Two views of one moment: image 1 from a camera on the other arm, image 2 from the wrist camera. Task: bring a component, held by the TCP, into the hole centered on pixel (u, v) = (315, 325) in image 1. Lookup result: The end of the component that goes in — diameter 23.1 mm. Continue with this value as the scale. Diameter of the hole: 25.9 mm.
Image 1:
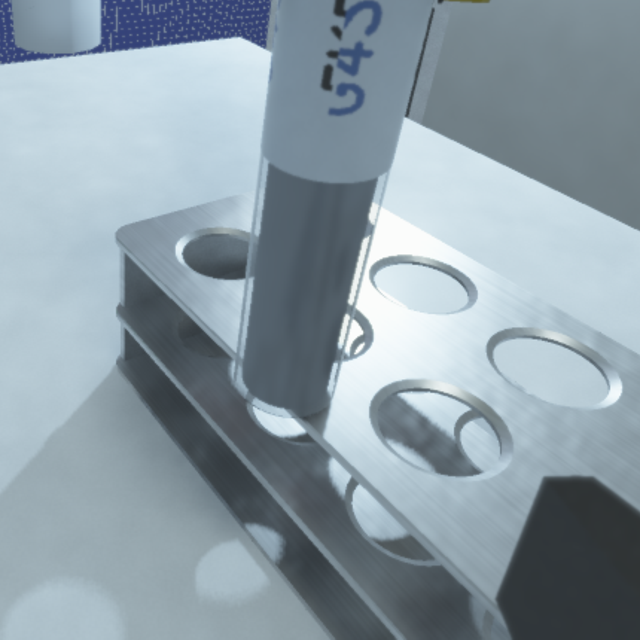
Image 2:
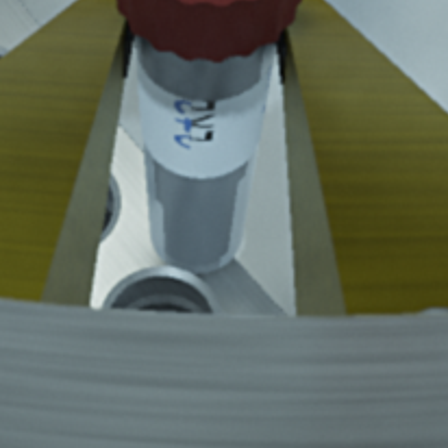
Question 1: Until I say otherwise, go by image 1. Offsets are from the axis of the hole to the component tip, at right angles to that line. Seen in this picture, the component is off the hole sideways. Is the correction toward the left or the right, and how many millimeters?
Toward the right, 5 mm

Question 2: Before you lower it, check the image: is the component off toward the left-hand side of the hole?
Yes

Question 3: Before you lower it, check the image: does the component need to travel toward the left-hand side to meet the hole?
No

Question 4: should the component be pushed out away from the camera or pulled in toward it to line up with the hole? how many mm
pushed out away from the camera, 25 mm

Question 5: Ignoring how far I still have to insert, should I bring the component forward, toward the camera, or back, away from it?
I should bring it back.

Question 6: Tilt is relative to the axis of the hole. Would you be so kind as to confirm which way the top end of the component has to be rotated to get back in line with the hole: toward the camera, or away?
Away

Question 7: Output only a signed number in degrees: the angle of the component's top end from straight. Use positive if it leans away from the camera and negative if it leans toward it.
-3

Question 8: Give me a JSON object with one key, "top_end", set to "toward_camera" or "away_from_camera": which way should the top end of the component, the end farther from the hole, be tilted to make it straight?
{"top_end": "away_from_camera"}
